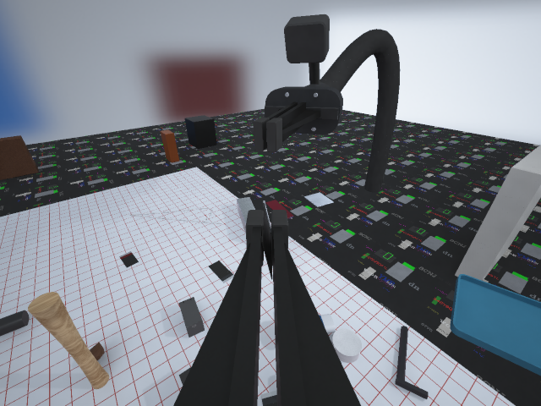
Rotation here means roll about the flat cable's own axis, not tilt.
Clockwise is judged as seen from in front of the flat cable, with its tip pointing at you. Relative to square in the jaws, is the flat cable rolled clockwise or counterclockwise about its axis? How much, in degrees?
Clockwise, 12°
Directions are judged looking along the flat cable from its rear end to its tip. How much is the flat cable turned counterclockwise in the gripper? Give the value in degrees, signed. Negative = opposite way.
12
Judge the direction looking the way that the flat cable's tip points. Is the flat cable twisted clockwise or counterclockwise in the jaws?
Counterclockwise
